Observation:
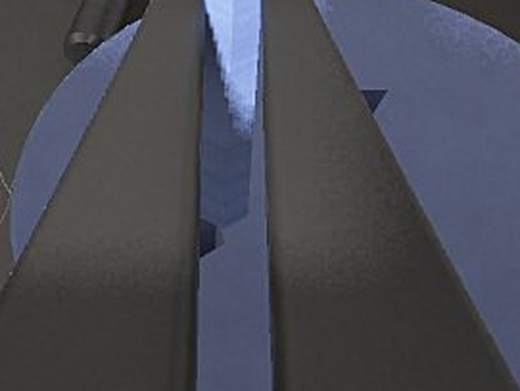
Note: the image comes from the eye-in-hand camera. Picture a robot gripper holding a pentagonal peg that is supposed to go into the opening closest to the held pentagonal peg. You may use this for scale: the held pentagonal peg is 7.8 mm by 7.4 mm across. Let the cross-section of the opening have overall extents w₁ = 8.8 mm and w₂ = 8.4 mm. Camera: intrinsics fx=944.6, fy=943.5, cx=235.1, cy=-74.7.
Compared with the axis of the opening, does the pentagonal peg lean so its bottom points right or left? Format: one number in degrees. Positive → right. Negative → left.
-1
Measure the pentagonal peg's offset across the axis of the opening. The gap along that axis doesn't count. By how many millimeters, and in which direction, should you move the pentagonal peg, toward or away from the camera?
2 mm away from the camera
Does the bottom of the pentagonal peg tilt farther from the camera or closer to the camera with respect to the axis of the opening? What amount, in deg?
closer, 4°
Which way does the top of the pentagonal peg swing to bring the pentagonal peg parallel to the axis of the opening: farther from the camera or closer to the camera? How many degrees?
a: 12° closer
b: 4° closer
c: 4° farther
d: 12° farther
b
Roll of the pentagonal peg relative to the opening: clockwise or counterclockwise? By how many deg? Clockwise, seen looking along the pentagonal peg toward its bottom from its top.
counterclockwise, 1°
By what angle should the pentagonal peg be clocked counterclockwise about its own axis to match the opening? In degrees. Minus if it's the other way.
-1
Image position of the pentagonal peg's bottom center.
(223, 209)
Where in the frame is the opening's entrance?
(199, 235)
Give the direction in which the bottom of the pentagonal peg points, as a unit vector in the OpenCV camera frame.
[-0.04, 0.85, 0.53]
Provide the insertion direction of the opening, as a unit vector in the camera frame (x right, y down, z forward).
[-0.02, 0.82, 0.58]
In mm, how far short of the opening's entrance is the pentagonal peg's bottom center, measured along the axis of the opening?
9 mm
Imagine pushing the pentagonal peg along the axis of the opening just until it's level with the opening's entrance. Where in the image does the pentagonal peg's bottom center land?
(222, 245)
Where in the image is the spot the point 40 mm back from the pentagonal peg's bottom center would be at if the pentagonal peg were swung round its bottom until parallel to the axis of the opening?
(227, 22)
